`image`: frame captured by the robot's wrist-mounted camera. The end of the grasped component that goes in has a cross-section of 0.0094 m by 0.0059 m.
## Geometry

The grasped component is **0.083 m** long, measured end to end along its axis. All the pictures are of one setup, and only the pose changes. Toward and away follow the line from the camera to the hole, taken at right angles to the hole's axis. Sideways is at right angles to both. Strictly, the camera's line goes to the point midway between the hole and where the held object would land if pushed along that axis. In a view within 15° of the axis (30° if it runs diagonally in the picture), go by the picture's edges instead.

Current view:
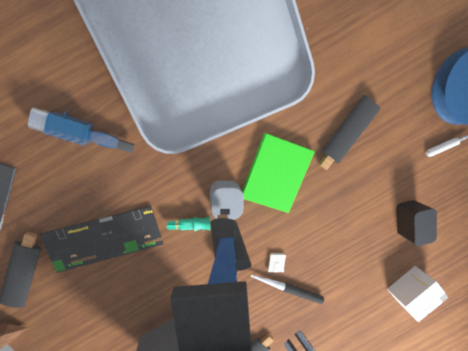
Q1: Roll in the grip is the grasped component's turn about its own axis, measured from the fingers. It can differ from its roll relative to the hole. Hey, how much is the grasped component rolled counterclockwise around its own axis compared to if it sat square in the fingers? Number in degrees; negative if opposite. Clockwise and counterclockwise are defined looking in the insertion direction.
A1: -10
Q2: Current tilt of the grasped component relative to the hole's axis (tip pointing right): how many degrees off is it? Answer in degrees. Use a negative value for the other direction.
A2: 0
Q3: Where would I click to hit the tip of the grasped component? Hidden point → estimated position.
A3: (222, 217)
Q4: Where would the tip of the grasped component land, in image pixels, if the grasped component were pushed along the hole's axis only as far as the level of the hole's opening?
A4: (221, 214)
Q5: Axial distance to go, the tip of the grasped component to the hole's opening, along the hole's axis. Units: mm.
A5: Can't tell exactly from this far: roughly 0 to 18 mm. A closer look would settle it.

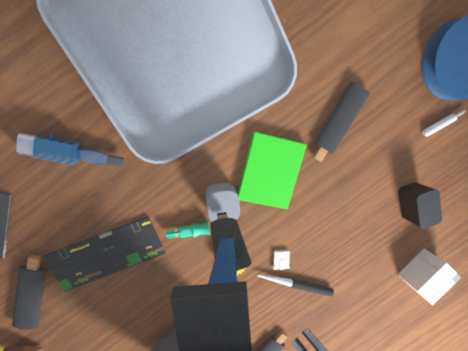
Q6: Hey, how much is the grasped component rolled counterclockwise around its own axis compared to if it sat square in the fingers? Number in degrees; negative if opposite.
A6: 0
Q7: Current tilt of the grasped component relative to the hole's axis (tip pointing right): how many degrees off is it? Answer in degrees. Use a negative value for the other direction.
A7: 0
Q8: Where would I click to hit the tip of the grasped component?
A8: (222, 217)
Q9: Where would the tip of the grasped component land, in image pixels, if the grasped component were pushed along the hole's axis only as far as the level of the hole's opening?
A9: (221, 215)
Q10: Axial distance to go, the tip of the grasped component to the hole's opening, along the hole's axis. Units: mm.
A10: 5 mm

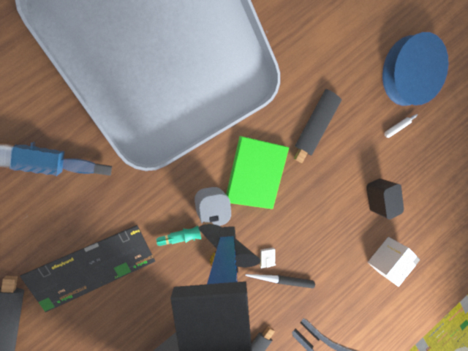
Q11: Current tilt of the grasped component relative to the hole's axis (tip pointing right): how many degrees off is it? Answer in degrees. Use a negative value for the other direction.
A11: -8
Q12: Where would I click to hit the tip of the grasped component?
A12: (206, 224)
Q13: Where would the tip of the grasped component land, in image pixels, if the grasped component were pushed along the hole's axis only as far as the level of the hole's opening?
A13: (204, 220)
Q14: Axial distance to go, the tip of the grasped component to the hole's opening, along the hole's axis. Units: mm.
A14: 11 mm

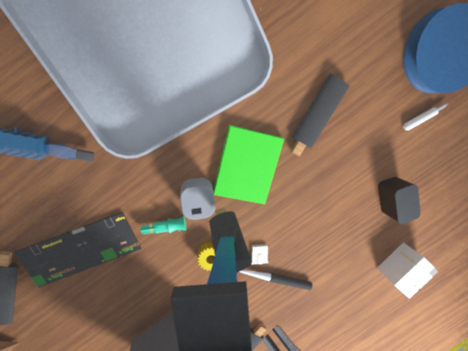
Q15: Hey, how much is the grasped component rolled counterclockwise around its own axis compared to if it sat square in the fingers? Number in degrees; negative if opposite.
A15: 14
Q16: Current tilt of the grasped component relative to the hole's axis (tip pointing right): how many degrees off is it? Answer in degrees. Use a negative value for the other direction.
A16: -1
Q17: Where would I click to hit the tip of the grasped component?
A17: (220, 211)
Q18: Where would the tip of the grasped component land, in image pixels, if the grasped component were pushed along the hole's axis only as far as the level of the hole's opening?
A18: (219, 209)
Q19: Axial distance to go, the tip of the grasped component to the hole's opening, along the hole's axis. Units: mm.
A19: 5 mm

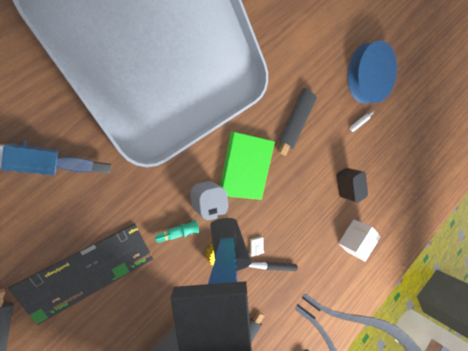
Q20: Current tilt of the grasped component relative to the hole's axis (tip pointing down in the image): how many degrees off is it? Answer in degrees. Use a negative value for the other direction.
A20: -15
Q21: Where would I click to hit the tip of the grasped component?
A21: (222, 217)
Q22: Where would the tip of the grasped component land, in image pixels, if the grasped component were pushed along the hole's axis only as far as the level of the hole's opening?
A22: (212, 209)
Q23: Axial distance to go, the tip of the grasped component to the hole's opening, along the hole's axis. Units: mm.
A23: 23 mm

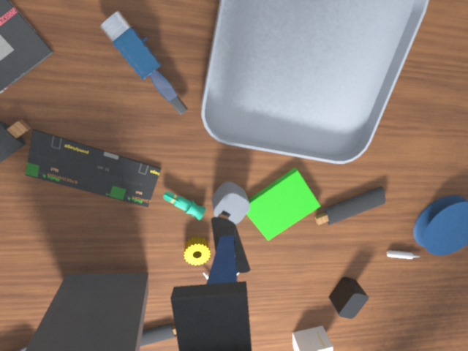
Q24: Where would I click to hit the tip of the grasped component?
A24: (222, 217)
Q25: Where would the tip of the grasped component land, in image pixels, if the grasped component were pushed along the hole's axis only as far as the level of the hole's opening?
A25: (221, 212)
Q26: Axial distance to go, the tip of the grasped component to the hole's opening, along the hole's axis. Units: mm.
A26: 10 mm
